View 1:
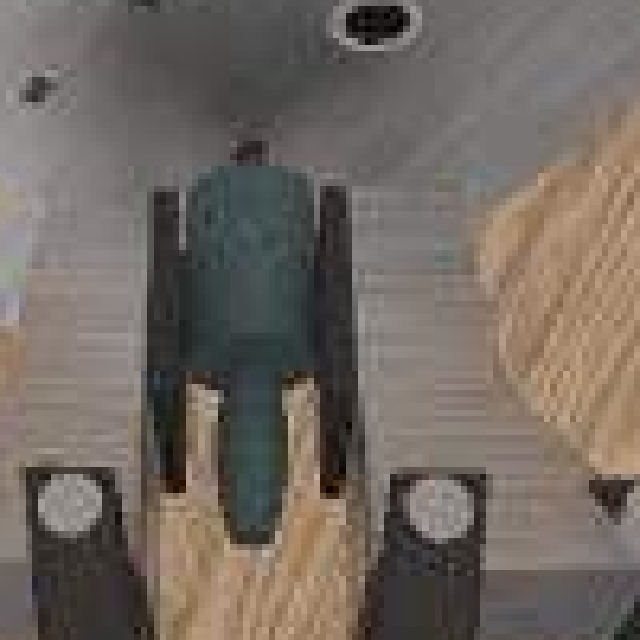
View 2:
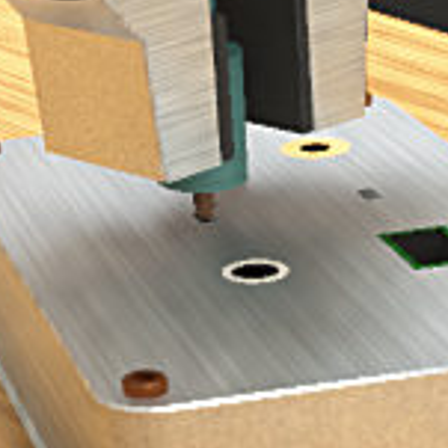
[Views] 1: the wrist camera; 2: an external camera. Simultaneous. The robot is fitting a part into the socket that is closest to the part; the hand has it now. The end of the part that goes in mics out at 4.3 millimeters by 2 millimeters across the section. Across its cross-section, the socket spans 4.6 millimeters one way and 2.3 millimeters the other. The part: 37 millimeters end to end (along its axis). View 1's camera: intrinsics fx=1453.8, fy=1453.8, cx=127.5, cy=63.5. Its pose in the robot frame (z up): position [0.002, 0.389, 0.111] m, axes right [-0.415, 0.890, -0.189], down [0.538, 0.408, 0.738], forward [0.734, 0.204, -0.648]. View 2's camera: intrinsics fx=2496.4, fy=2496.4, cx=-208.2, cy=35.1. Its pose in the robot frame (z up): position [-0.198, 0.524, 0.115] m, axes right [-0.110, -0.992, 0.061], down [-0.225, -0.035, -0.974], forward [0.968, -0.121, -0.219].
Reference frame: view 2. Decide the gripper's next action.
It's lined up and straight, so push it straight in.
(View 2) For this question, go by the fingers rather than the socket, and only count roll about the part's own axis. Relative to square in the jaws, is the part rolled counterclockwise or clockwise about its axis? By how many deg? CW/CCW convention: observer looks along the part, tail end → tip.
Unclear from this view: somewhere between 49° clockwise and 8° clockwise. A closer look or another angle would help.
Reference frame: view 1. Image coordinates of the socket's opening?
[249, 153]
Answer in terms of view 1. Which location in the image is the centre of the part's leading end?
[249, 155]
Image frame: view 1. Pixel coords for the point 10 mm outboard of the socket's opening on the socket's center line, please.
[250, 244]
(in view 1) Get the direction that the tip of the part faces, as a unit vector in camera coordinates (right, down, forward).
[0.05, -0.79, 0.61]
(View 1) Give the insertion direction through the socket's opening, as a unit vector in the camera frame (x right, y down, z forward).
[0.04, -0.80, 0.60]
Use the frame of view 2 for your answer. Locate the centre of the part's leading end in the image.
[204, 215]
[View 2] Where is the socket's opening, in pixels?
[205, 216]
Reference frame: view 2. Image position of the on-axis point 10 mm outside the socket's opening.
[199, 142]
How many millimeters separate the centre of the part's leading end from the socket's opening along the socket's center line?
0.2 mm
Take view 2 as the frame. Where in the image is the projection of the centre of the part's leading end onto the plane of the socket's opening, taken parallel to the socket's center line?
[204, 216]
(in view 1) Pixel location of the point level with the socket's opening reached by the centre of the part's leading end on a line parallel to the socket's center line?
[249, 153]
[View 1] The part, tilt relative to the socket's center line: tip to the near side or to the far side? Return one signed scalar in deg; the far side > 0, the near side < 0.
0
